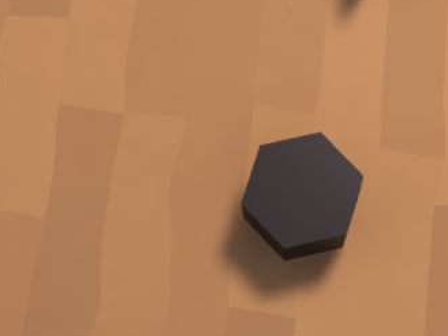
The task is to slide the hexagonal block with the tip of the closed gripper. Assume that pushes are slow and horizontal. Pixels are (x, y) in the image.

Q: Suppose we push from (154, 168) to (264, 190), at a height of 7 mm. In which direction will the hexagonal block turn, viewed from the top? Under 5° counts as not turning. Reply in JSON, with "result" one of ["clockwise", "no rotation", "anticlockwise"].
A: {"result": "no rotation"}
